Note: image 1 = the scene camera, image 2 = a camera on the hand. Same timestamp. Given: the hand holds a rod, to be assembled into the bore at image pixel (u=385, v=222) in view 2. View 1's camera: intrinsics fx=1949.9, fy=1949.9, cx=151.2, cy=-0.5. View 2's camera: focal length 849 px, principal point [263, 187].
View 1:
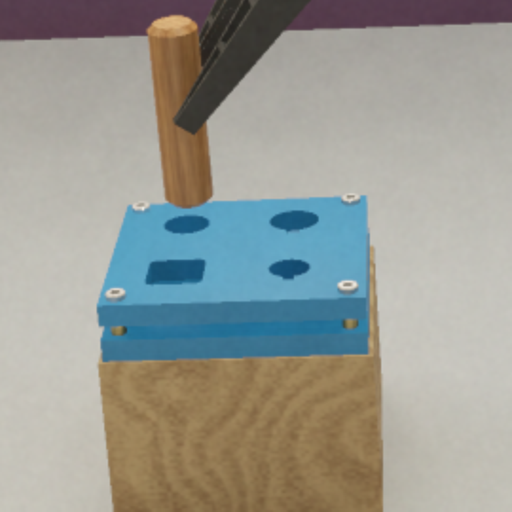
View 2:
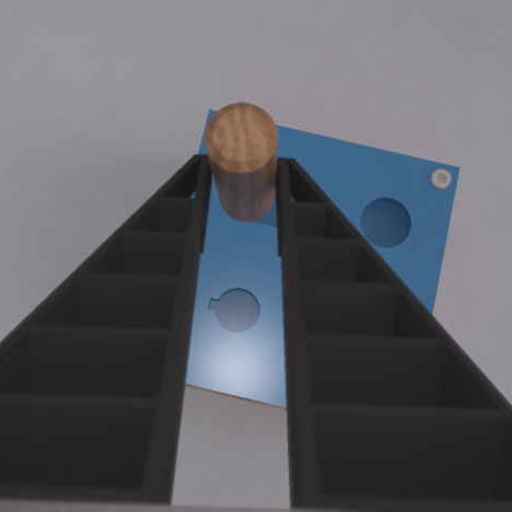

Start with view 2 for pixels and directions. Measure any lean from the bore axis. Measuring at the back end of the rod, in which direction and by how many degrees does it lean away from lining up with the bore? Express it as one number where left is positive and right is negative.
+2°
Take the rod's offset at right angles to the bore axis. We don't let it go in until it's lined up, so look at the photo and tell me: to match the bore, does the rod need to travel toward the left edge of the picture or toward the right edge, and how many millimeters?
Toward the right edge, 44 mm
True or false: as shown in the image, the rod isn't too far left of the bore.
False
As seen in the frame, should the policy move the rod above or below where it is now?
Below
